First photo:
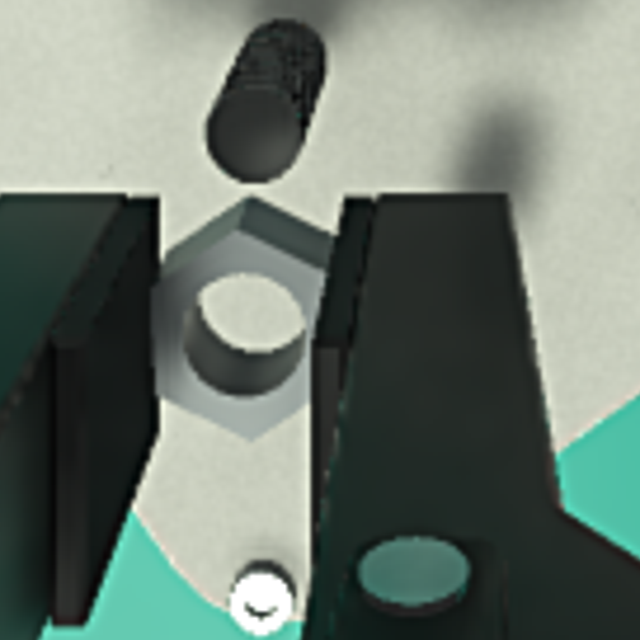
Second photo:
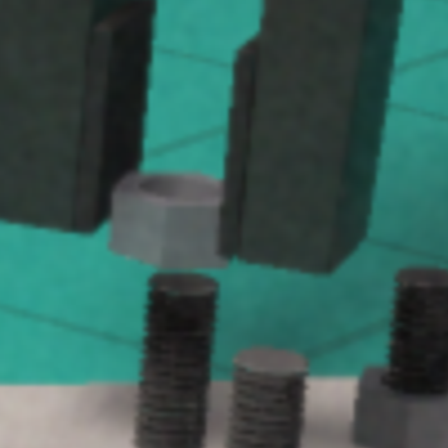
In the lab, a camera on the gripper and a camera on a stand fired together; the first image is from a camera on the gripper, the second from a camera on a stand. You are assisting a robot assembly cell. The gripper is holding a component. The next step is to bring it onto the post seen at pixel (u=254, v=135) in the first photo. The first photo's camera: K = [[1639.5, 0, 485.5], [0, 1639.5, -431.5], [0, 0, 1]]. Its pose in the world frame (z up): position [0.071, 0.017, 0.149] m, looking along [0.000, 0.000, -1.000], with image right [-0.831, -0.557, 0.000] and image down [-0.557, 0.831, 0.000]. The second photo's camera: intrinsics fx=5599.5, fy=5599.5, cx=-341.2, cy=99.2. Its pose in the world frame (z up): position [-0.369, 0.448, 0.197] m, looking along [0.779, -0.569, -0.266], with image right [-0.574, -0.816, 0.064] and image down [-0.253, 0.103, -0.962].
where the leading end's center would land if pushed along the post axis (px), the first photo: (268, 258)
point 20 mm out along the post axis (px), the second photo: (200, 100)
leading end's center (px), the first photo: (257, 292)
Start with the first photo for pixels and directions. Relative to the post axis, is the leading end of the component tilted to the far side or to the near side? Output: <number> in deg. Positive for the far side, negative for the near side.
0
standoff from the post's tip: 6 mm
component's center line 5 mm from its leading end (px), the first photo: (248, 323)
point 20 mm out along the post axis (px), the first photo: (210, 241)
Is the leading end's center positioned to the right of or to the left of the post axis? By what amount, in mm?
4 mm right
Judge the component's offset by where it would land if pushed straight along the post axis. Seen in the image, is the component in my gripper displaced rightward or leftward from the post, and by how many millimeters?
Rightward, 4 mm
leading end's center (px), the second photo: (174, 250)
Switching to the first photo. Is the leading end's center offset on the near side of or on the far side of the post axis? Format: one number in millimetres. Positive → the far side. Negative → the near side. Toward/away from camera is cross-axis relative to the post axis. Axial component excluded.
9
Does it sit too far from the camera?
Yes.
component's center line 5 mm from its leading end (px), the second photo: (178, 205)
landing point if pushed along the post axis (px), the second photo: (169, 305)
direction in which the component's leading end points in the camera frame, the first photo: [0.00, 0.00, 1.00]
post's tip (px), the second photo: (183, 280)
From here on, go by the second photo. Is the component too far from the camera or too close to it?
Too close to the camera, by 9 mm.
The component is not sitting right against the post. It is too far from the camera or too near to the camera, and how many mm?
Too near to the camera, by 9 mm.
